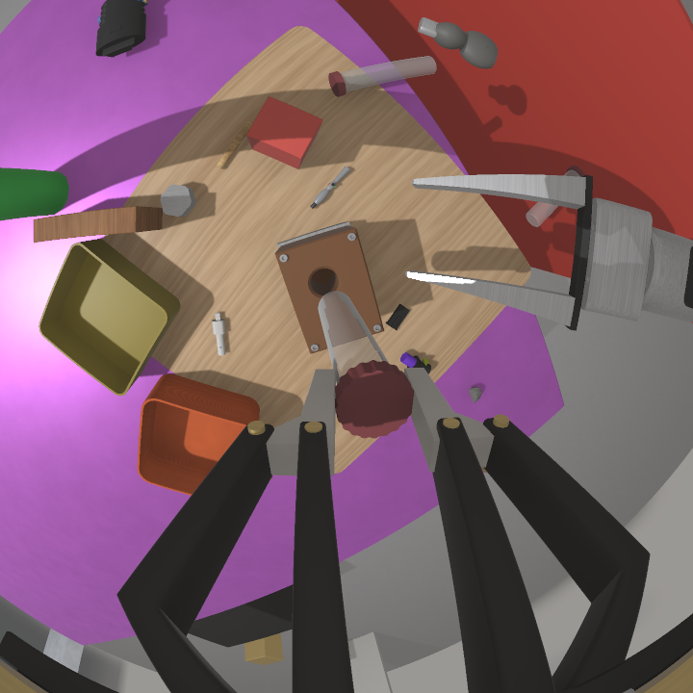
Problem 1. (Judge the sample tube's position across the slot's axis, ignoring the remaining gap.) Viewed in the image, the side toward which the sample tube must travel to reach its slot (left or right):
Left
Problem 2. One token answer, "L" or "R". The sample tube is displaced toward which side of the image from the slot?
R
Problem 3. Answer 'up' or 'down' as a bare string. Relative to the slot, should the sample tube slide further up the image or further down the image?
up
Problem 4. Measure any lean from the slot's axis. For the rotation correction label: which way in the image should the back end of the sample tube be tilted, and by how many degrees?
Left, 2°
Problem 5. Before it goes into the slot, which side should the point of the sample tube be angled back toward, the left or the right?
It should be angled back toward the right.
